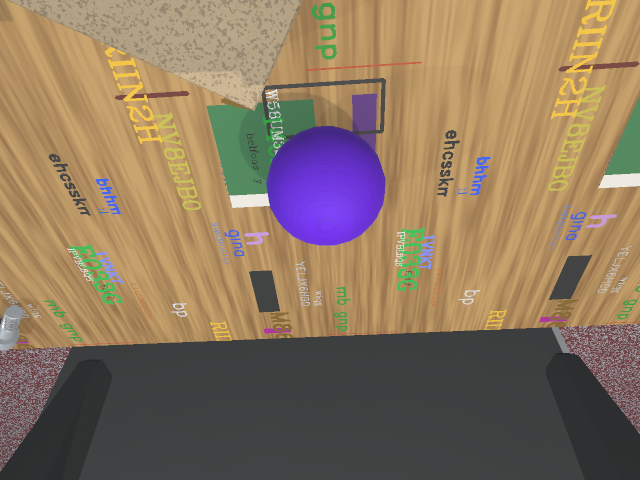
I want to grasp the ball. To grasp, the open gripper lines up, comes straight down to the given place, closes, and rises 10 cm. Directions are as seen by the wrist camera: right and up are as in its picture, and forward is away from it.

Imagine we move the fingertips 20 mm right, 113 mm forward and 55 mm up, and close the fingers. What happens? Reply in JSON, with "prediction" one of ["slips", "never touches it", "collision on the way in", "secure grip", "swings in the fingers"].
{"prediction": "secure grip"}
